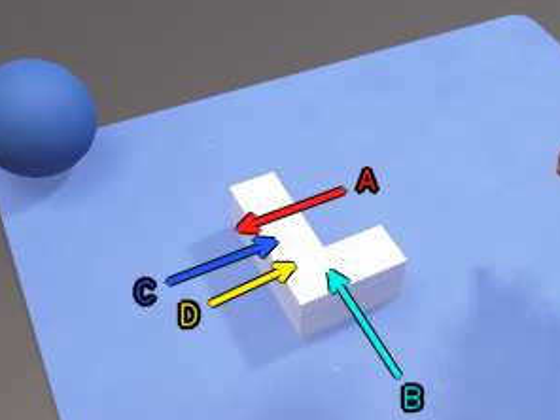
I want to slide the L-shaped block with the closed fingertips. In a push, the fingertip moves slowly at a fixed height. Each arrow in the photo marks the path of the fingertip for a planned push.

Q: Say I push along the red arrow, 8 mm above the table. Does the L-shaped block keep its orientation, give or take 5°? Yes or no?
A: No
